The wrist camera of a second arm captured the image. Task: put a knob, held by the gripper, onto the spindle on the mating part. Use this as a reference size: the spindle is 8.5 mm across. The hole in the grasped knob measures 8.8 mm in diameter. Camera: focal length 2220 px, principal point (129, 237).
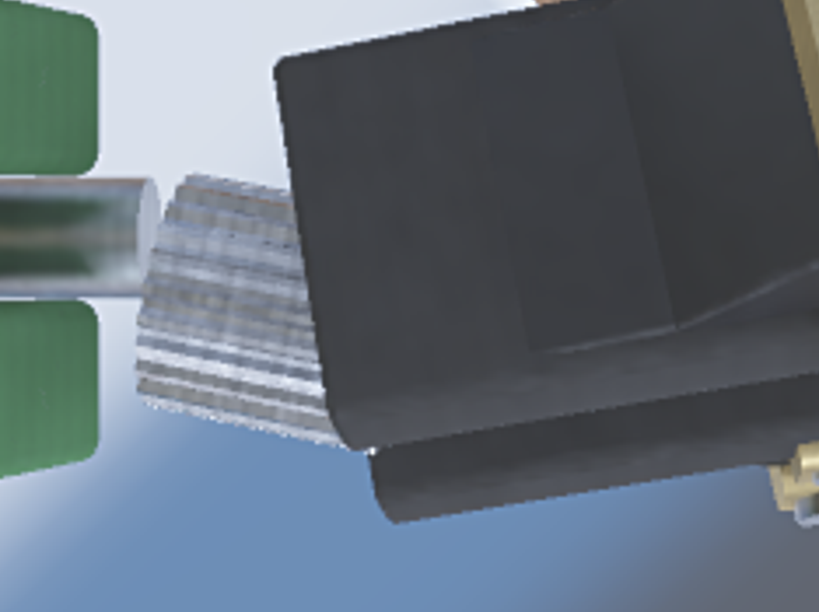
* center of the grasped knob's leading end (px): (171, 289)
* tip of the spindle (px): (150, 237)
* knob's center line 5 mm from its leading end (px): (245, 304)
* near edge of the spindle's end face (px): (137, 237)
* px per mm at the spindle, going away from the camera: 3.0
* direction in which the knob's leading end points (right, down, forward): [-0.95, -0.19, 0.26]
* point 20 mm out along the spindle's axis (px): (441, 237)
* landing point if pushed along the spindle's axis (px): (118, 288)
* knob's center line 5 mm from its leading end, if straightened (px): (248, 289)
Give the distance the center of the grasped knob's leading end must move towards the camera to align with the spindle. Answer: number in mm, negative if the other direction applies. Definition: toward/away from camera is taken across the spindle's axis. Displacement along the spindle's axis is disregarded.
-10.1
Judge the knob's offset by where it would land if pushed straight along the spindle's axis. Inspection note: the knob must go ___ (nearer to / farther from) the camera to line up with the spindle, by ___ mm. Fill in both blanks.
Farther from, 10.1 mm
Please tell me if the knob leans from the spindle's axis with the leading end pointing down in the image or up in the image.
up
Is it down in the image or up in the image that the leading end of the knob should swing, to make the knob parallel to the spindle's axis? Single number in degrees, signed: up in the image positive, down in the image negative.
-11
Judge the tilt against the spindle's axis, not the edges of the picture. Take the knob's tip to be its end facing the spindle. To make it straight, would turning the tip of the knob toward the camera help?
Yes
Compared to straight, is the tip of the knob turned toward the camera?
No
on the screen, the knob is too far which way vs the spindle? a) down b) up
a
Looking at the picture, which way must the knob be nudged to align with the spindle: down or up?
Up
